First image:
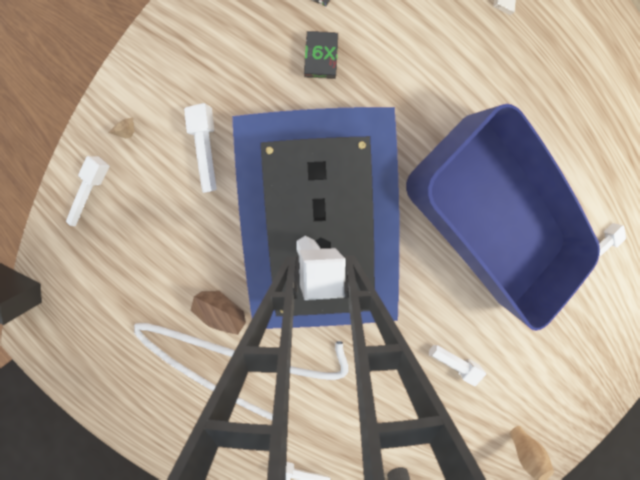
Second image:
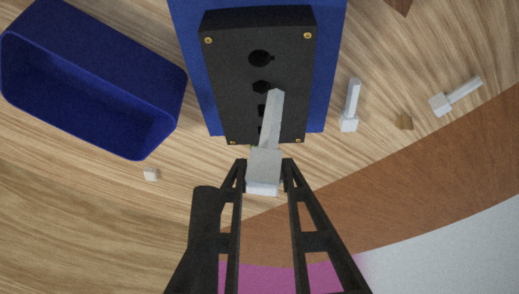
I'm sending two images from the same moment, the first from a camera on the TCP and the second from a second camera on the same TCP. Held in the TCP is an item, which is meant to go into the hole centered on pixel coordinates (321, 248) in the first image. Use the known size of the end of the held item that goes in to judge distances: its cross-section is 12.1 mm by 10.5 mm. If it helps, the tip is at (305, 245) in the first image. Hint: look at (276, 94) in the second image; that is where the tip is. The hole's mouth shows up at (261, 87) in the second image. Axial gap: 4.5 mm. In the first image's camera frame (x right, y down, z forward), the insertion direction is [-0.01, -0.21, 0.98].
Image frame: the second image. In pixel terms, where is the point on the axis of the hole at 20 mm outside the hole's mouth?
(261, 109)

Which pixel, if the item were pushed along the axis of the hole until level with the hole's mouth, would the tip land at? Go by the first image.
(305, 243)

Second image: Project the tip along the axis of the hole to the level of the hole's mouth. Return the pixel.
(276, 89)

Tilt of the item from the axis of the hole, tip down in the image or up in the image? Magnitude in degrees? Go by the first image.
1° down

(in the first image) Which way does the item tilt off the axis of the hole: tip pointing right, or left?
left

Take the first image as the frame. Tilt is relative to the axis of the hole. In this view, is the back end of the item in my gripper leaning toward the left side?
No

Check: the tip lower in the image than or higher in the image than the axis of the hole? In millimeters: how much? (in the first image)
2.6 mm higher

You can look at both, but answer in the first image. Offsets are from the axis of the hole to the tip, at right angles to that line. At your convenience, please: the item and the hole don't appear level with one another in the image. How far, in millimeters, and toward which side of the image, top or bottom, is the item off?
Toward the top, 2.6 mm

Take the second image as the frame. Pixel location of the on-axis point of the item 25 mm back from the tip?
(271, 124)

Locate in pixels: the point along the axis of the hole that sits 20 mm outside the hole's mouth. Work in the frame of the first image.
(322, 256)

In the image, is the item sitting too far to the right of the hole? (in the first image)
No

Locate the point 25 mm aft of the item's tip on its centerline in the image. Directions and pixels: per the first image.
(311, 255)
